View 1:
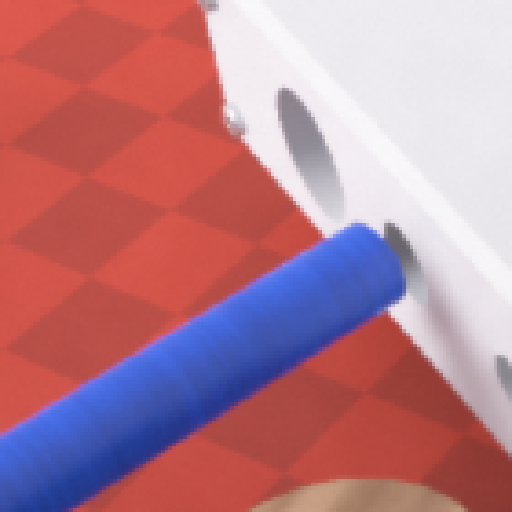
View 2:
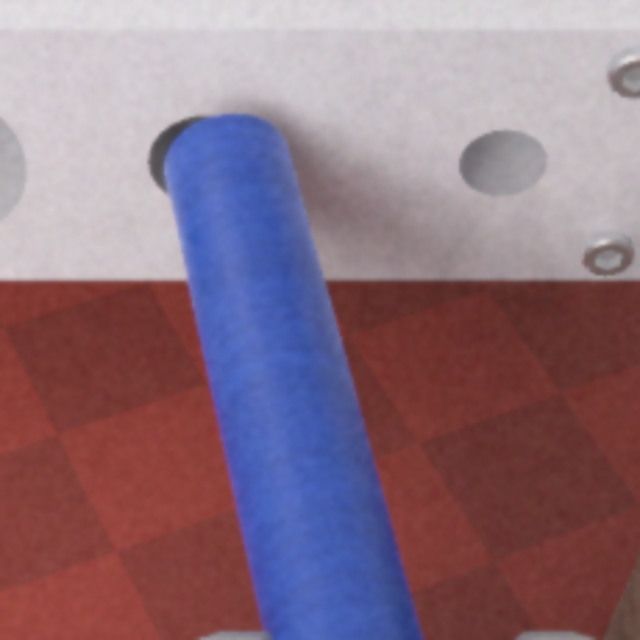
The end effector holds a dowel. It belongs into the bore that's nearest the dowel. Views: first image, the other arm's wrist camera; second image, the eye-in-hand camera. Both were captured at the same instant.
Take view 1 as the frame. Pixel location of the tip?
[377, 261]

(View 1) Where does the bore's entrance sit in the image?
[405, 263]

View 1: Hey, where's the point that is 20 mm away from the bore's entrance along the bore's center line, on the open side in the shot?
[239, 339]

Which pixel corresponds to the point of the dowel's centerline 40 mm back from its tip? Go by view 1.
[54, 462]

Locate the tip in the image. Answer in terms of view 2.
[226, 163]

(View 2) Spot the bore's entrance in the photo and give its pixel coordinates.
[211, 163]

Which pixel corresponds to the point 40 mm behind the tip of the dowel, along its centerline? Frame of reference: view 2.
[321, 549]

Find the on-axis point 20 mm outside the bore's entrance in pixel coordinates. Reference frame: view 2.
[203, 340]

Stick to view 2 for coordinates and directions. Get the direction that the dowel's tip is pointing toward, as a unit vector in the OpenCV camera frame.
[-0.19, -0.77, 0.61]

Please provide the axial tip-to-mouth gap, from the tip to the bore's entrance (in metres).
0.0038 m

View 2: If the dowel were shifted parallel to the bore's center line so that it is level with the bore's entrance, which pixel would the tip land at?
[228, 131]

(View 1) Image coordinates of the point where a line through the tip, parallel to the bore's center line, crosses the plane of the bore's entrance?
[407, 247]

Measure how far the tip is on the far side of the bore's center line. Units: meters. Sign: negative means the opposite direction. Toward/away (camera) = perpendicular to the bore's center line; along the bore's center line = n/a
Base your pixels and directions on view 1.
-0.0035

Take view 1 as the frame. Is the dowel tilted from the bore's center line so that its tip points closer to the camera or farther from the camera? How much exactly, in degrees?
Farther, 8°

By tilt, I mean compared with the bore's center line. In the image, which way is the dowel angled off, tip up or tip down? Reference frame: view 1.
Tip up

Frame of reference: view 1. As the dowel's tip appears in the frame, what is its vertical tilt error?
Tip tilted up
